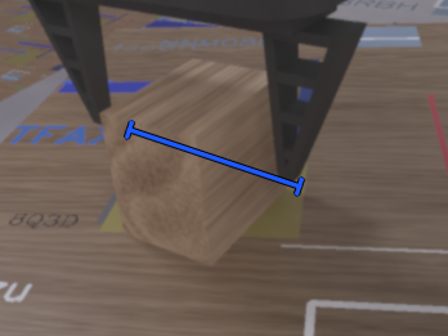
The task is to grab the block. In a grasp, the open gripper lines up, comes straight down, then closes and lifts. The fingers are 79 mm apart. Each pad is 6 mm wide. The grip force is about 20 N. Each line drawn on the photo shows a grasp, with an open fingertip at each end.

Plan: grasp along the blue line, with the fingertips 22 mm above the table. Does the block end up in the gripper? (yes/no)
yes
